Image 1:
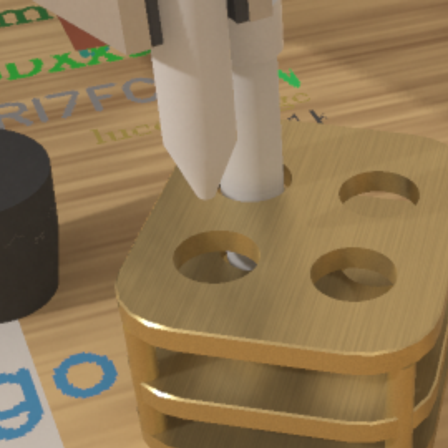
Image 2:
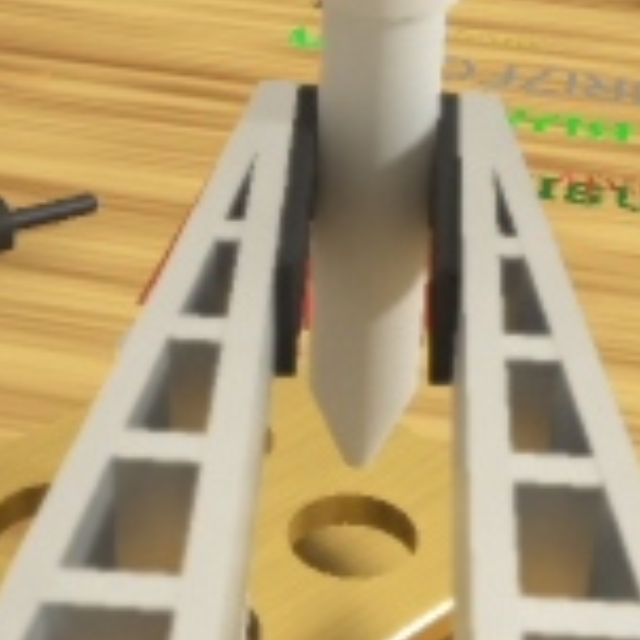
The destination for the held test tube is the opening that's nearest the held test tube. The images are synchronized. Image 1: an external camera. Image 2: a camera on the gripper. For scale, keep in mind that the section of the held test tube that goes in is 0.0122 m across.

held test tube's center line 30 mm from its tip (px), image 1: (188, 31)
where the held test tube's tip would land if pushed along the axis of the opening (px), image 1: (212, 251)
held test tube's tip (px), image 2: (357, 460)
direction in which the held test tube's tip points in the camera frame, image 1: [-0.03, 0.69, 0.72]
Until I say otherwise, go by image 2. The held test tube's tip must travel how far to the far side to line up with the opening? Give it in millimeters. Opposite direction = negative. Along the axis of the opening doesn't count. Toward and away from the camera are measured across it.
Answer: 1.6
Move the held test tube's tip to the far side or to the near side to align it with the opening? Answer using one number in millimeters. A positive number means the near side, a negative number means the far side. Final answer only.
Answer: -1.6
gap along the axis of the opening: 12.2 mm
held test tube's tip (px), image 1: (206, 194)
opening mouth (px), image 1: (216, 256)
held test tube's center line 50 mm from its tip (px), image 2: (380, 56)
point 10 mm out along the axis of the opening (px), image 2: (356, 467)
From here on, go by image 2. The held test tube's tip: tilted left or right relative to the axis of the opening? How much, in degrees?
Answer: 0 degrees
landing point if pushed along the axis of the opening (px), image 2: (352, 543)
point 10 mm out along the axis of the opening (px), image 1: (211, 209)
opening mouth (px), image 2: (352, 535)
